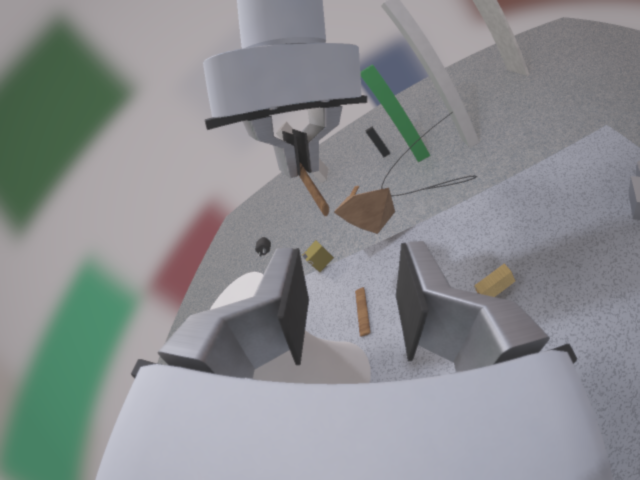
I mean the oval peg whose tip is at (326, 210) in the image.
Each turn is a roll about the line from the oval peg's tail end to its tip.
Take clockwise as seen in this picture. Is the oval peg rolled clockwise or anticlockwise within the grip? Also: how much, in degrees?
11.0° anticlockwise
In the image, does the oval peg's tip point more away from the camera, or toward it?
Toward
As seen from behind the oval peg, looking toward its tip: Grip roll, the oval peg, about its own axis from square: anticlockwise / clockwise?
Clockwise
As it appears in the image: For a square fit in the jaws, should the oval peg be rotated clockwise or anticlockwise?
Clockwise
